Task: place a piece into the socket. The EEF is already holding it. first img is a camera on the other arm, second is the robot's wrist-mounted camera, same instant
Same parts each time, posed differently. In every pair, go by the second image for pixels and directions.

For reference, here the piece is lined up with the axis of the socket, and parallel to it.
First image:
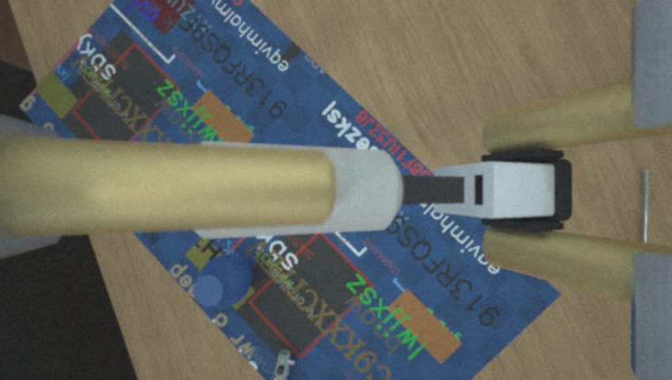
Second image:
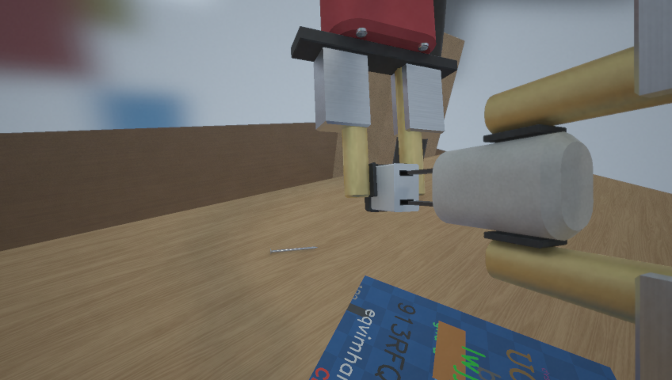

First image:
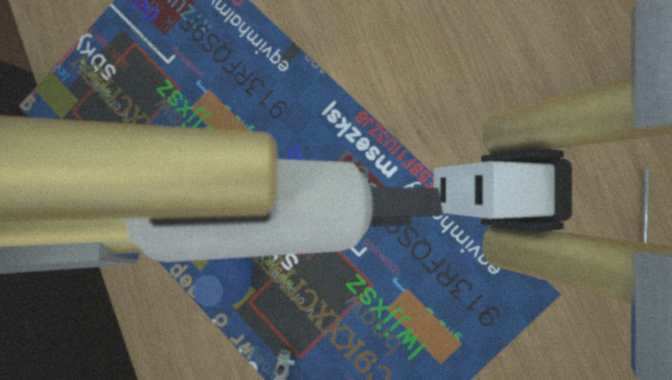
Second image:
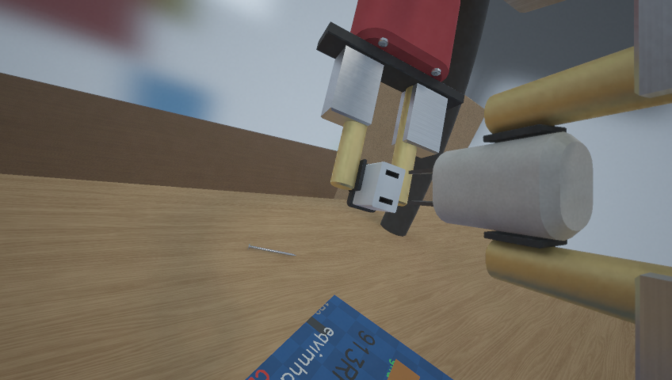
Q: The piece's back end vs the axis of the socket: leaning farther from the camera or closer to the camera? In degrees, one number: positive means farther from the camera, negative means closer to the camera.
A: -1

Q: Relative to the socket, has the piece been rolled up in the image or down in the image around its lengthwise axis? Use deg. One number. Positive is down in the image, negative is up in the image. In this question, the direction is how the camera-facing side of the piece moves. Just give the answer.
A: 16

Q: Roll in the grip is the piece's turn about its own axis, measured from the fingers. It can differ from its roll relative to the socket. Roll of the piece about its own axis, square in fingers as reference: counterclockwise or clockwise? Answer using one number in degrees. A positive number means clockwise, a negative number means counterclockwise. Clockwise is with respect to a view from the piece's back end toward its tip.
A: 0

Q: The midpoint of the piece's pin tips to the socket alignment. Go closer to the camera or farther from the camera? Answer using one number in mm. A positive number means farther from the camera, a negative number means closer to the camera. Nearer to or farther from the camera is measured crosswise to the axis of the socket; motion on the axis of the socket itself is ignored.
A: -4.6
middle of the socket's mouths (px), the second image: [389, 187]
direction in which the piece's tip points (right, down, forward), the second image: [-0.37, 0.00, 0.93]
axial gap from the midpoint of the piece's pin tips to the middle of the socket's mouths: 12.0 mm

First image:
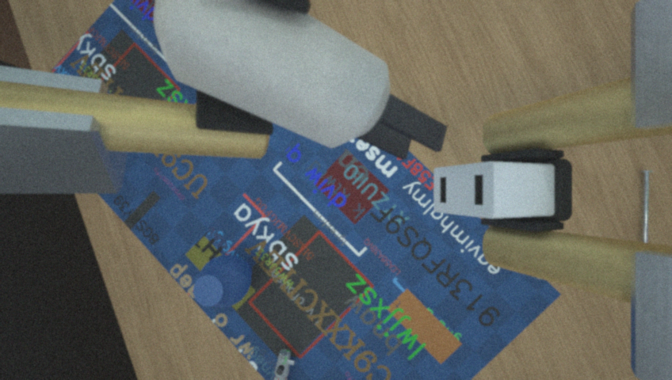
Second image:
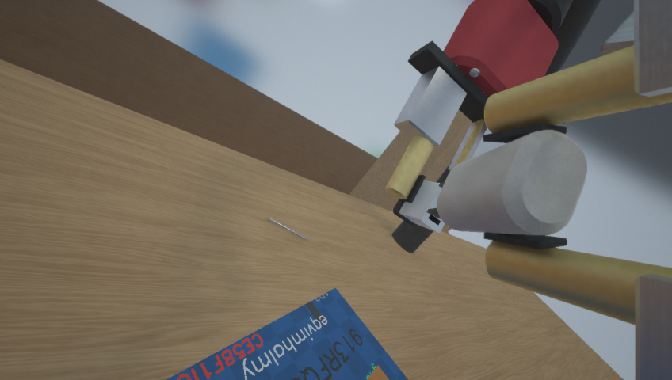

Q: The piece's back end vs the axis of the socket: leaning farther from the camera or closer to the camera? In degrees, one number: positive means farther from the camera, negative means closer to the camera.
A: -17

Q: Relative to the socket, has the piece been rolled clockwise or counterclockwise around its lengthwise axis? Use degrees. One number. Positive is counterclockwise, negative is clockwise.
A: 3

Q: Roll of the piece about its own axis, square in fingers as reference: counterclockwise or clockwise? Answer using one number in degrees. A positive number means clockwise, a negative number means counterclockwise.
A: 28

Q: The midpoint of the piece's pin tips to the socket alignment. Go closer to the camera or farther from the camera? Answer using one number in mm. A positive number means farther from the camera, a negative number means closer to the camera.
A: 11.0
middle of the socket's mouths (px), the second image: [441, 208]
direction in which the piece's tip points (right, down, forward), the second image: [-0.07, 0.12, 0.99]
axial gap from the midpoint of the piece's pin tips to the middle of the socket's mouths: 10.6 mm

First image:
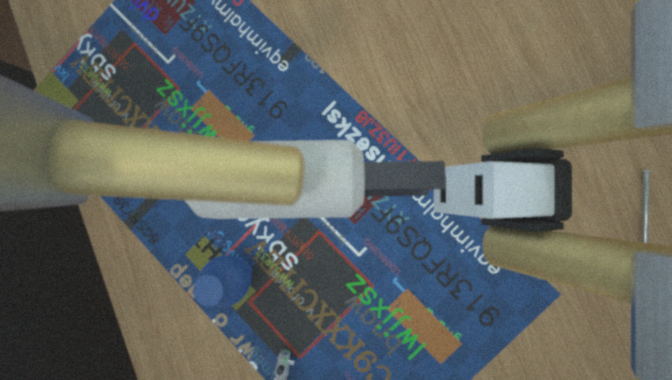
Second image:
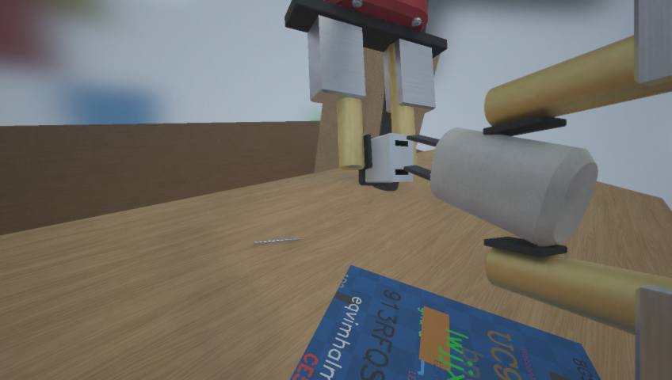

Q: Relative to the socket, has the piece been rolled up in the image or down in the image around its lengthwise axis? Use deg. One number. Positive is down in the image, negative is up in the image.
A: 8

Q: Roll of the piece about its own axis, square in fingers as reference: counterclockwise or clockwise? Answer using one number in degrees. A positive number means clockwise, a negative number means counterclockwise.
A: -8

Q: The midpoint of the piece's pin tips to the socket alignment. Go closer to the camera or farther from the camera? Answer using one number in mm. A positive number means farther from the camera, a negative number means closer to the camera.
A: 2.3
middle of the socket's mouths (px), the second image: [401, 157]
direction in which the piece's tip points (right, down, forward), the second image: [-0.44, -0.32, 0.84]
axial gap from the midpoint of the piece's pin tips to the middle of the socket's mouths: 8.6 mm
